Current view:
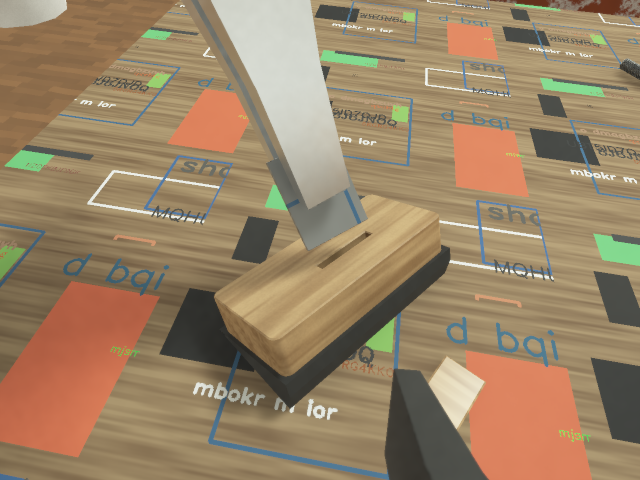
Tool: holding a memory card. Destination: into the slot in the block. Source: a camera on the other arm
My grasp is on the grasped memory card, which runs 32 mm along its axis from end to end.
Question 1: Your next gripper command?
Tilt the memory card's rear end 12° right and 17° closer to the camera, pivoting on its leading end. Twist it 16° counterclockwise, as seen from its rear end. Shift the memory card 1.3 mm right and 4.3 mm farther from the camera. Then guide it straight in.

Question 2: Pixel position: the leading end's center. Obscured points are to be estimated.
(337, 234)

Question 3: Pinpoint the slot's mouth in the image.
(344, 248)

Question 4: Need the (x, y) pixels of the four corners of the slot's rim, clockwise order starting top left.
(316, 265), (364, 231), (371, 233), (322, 268)

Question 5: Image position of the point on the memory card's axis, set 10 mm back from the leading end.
(326, 208)

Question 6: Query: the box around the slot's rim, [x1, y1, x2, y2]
[316, 231, 371, 268]

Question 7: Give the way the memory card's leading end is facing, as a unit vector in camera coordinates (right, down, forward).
[0.41, 0.88, 0.24]

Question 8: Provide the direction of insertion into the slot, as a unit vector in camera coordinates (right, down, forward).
[0.20, 0.83, 0.52]

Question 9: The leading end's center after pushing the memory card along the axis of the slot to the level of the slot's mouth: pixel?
(342, 256)

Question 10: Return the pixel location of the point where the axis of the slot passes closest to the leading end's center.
(340, 227)
